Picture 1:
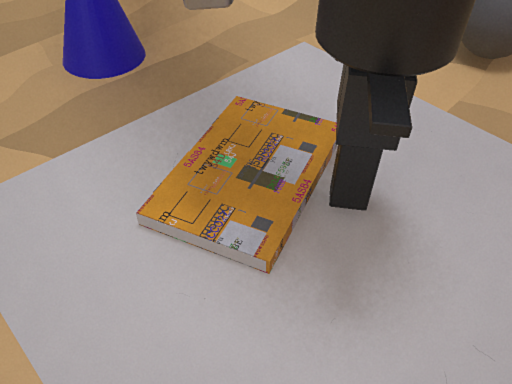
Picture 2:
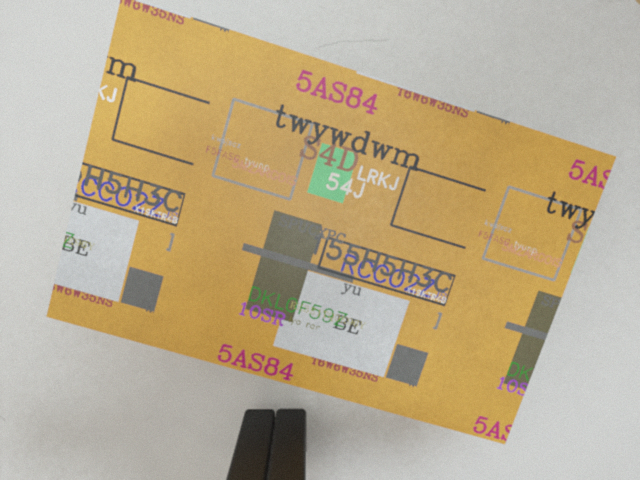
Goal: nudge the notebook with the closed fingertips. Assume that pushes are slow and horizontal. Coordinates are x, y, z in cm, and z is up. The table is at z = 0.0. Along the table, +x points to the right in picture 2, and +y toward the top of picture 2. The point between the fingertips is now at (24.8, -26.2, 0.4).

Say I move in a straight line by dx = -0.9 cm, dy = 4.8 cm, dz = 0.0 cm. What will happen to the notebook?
It slides, and turns clockwise by about 20° (seen from above).

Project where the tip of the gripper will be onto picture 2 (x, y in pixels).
(243, 289)
